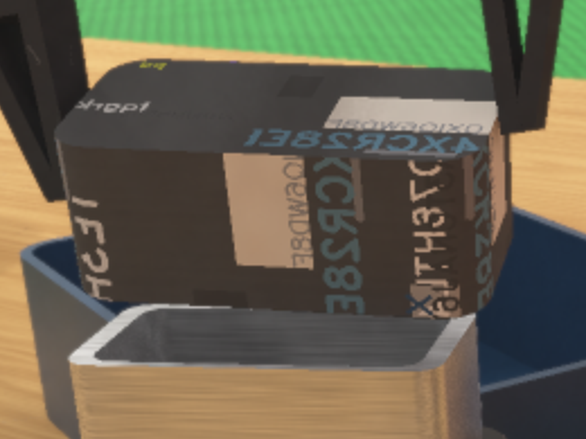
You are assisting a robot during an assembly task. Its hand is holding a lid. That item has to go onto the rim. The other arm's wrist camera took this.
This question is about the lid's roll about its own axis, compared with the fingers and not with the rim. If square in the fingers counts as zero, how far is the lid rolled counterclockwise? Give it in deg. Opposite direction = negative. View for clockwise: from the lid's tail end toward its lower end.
-5

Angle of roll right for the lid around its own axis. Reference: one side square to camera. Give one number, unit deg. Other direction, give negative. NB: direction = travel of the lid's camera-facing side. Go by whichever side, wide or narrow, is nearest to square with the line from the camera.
-17

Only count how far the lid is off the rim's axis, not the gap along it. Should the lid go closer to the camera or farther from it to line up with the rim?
Closer

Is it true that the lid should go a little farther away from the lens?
No

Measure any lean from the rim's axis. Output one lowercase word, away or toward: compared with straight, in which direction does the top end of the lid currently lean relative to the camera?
toward

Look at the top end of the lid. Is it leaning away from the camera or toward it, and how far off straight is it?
Toward the camera, 11 degrees

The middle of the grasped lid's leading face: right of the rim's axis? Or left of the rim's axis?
Right

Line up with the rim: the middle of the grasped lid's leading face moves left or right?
Left

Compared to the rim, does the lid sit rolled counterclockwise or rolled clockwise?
Counterclockwise

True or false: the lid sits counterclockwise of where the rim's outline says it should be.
True.

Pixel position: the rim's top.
[274, 335]

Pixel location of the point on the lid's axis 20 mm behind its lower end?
[286, 121]

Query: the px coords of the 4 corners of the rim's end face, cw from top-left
[58, 364], [132, 303], [480, 308], [438, 372]

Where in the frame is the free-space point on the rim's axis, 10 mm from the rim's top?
[267, 264]

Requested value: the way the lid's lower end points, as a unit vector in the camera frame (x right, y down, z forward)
[0.03, 0.81, 0.58]

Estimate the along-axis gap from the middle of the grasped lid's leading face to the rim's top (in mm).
8 mm

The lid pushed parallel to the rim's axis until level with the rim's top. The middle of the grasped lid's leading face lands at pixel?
[306, 315]
